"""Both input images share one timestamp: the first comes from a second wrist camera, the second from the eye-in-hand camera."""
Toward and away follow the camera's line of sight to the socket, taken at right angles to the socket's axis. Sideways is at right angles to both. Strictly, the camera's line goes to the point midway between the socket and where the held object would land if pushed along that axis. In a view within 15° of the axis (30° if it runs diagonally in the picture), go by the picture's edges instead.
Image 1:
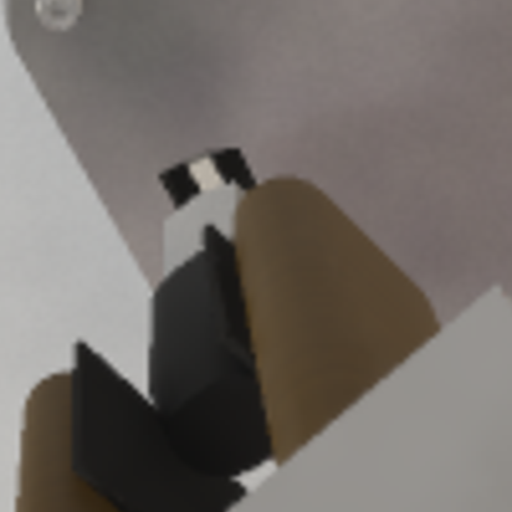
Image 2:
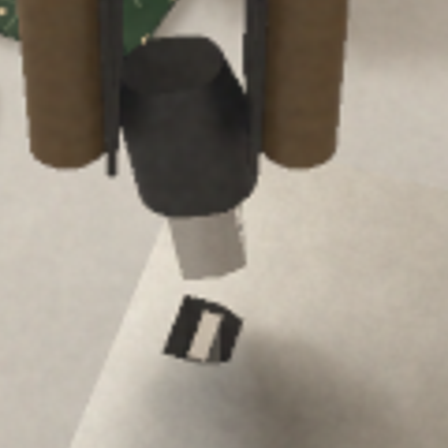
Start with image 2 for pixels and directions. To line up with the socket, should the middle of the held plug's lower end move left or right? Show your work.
Tip at [214, 252], socket at [204, 332]
Gap along the axis ≈ 12.0 mm
Pushed straight in, it lands at [214, 307]
Its miss has a component of 9.5 px right
Scale that way ≈ 8.21 px/mm
Offset = 9.5 / 8.21 = 1.2 mm
=> left

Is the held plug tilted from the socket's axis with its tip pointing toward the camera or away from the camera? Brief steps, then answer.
Tip at [214, 252]
20 mm back along its center line: [186, 130]
If it were straight, that would be at [215, 142]
The difference has a component of 14.3 px away from the camera
At about 7.36 px/mm, that's 14.3 / 7.36 = 1.9 mm
Its back end leans asin(1.9 / 20) = 5° that way, so its tip points toward the camera
=> toward

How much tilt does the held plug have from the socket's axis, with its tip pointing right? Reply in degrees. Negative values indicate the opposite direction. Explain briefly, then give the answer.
Tip at [214, 252]
20 mm back along its center line: [186, 130]
If it were straight, that would be at [215, 142]
The difference has a component of 29.0 px left
At about 9.53 px/mm, that's 29.0 / 9.53 = 3.0 mm
Its back end leans asin(3.0 / 20) = 9° that way, so its tip points right
=> +9

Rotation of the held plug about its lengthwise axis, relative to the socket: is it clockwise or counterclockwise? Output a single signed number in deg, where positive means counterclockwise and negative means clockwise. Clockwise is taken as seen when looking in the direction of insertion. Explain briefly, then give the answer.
Across its tip, its midline runs from [183, 255] to [246, 248]
Matched to the socket, that would run from [185, 247] to [244, 256]
So it's rolled about 18° counterclockwise
=> +18

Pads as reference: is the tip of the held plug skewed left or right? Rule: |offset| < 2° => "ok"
right

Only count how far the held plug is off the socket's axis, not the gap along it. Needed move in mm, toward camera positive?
3.4 mm

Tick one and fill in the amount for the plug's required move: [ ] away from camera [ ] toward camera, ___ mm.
Toward camera, 3.4 mm
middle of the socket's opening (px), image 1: [213, 190]
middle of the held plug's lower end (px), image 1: [224, 223]
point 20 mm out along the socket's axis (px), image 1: [258, 301]
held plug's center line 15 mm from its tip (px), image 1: [228, 319]
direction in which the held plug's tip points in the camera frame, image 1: [0.03, -0.59, 0.81]
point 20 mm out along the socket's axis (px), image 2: [204, 236]
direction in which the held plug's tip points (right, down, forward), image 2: [0.16, 0.73, 0.66]
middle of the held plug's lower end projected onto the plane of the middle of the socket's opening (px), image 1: [199, 161]
